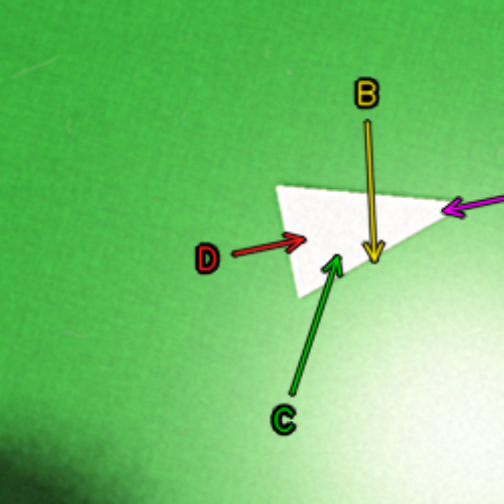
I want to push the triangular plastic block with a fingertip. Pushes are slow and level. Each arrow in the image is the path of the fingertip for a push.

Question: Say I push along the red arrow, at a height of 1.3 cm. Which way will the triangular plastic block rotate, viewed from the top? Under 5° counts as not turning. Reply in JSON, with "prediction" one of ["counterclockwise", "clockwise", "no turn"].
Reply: {"prediction": "no turn"}

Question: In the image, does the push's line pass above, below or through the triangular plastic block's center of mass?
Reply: Through it

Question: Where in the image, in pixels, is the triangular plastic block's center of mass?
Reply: [348, 230]

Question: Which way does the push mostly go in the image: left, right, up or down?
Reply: right

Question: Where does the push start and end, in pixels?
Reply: From [234, 253] to [302, 239]
